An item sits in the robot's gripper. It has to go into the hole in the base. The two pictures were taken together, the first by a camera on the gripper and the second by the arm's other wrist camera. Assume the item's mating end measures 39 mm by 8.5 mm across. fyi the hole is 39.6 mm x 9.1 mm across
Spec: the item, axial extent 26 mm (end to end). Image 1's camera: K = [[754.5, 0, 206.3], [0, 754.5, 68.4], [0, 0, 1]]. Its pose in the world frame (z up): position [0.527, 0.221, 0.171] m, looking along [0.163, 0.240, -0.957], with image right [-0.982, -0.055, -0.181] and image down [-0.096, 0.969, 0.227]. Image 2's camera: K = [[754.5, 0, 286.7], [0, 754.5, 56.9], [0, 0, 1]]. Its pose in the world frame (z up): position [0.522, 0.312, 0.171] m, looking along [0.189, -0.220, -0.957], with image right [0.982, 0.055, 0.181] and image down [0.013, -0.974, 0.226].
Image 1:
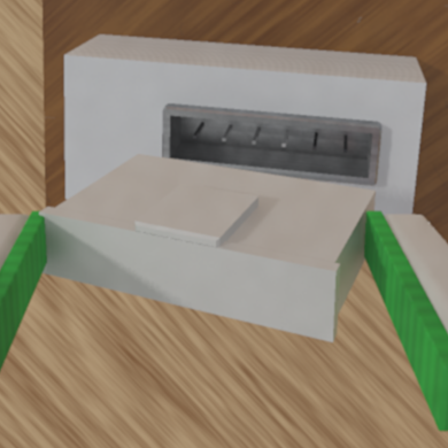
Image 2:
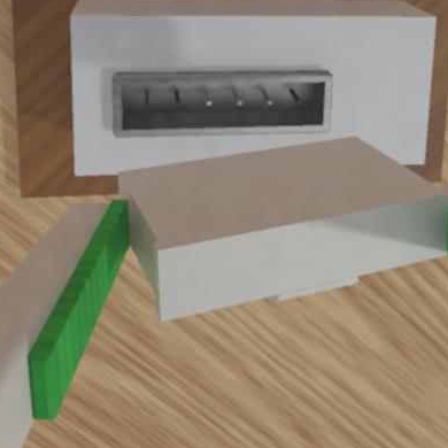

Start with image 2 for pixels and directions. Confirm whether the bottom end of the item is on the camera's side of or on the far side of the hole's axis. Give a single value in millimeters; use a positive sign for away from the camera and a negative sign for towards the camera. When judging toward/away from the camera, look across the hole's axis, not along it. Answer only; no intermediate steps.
2.3
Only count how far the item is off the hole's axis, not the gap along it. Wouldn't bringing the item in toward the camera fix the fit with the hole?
Yes
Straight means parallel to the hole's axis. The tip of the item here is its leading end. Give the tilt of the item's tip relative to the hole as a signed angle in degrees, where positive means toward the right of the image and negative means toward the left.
-13°
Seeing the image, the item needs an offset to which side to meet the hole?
The right
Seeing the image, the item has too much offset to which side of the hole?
The left
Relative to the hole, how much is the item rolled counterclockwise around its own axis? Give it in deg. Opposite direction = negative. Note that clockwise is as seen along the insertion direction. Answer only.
2
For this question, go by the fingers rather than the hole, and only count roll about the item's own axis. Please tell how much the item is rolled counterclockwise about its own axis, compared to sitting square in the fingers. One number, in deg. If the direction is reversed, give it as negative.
0
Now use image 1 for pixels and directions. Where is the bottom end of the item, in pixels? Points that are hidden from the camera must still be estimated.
(249,195)
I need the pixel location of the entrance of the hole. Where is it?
(267,146)
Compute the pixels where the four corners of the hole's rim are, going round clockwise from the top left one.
(170,115), (372,133), (368,178), (169,158)
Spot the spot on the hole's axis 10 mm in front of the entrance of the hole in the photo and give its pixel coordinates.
(262,164)
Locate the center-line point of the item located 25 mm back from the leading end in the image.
(180,267)
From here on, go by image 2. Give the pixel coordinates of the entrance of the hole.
(225,105)
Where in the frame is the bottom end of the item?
(244,177)
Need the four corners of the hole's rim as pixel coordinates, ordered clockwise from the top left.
(120,84), (325,81), (323,125), (121,130)
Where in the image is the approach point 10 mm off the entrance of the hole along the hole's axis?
(231,121)
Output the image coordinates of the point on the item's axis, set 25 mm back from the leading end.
(313,247)
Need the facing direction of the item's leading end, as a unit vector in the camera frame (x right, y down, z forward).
[-0.40, -0.21, 0.89]
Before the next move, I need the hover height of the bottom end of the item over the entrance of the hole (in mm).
30.9 mm
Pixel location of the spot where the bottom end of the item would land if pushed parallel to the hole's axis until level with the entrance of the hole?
(224,117)
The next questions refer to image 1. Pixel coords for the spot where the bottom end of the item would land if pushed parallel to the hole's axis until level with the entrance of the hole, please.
(269,134)
